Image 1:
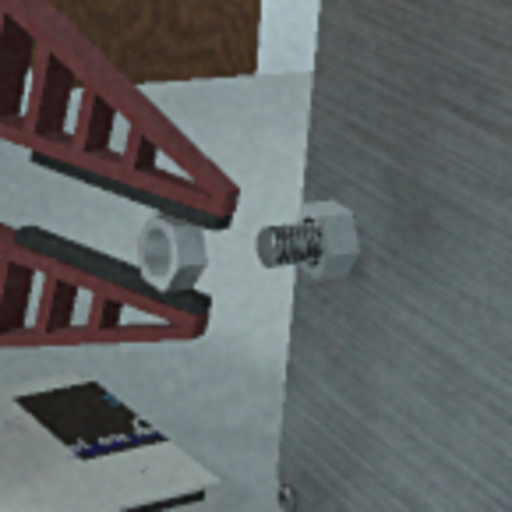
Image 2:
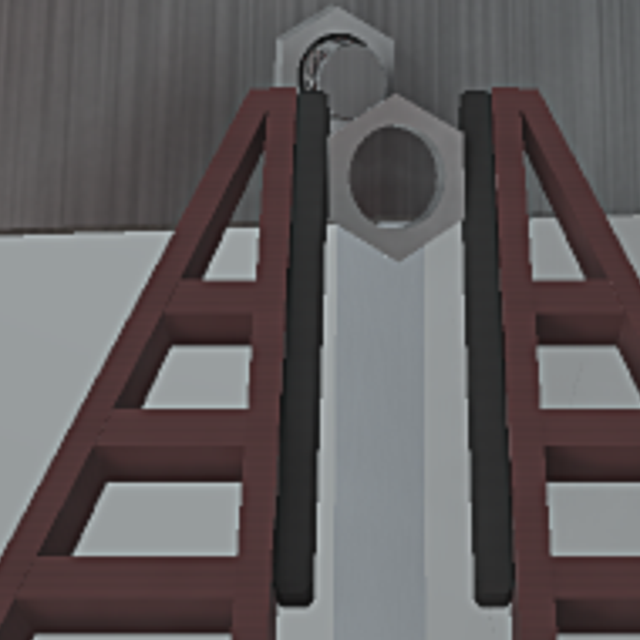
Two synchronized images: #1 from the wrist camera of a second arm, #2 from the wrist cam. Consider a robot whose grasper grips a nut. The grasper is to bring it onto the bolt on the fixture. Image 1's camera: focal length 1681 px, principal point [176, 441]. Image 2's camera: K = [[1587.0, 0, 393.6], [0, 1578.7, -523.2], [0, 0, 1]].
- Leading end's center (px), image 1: [187, 250]
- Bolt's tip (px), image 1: [265, 247]
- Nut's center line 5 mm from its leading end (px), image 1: [158, 252]
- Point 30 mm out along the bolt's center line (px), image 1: [66, 272]
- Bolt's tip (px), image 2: [352, 82]
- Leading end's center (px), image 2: [390, 176]
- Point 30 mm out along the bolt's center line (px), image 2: [430, 123]
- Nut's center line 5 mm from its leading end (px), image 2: [397, 176]
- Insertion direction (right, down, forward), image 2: [-0.19, 0.28, 0.94]
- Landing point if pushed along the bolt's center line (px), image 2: [369, 160]
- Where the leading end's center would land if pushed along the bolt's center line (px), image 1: [245, 243]
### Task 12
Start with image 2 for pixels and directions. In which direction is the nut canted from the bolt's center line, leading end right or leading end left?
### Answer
Right
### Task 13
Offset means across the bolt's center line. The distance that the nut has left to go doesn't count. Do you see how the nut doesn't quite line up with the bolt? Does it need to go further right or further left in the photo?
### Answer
It needs to go further left.
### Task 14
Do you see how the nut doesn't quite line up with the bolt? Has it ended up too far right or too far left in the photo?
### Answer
It's ended up too far right.
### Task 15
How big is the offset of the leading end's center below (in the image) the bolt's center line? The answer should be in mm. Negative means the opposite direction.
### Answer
6
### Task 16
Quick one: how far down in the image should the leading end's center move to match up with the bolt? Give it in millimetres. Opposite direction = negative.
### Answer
-6
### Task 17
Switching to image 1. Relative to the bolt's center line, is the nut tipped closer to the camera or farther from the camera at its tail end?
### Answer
Closer
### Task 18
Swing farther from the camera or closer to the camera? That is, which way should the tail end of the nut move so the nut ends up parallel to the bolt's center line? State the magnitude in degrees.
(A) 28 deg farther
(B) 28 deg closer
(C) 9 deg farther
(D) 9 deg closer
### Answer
C
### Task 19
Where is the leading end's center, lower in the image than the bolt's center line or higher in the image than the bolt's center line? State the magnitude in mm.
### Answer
1 mm higher
